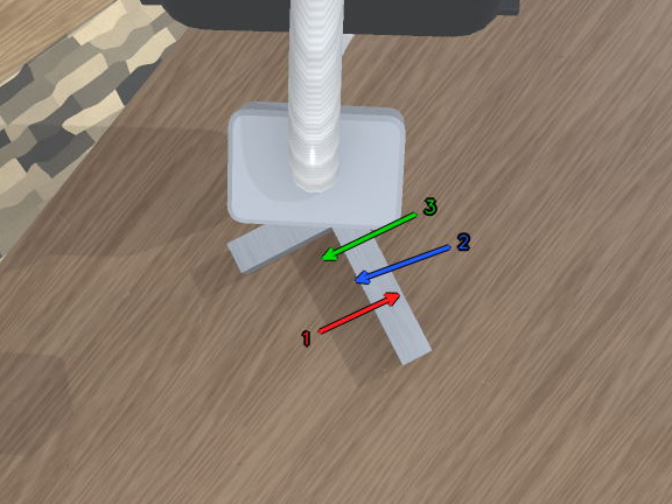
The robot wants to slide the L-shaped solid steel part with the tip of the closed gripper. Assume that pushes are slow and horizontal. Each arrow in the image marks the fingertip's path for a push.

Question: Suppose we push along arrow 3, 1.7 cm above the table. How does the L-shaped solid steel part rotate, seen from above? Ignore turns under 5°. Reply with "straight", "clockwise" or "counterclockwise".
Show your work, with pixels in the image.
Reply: The push goes from [414, 214] to [324, 257].
In the image, it goes mostly left.
The center of mass is at [341, 261].
The push's line passes above the center of mass.
Pushing left, above the center of mass, turns it counterclockwise.
Answer: counterclockwise
